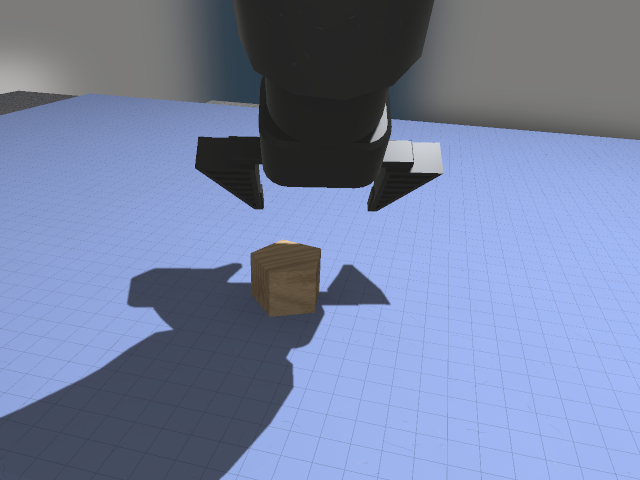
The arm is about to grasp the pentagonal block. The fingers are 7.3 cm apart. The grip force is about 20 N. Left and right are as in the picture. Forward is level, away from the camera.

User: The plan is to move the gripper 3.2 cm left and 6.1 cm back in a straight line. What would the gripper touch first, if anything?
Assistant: Nothing
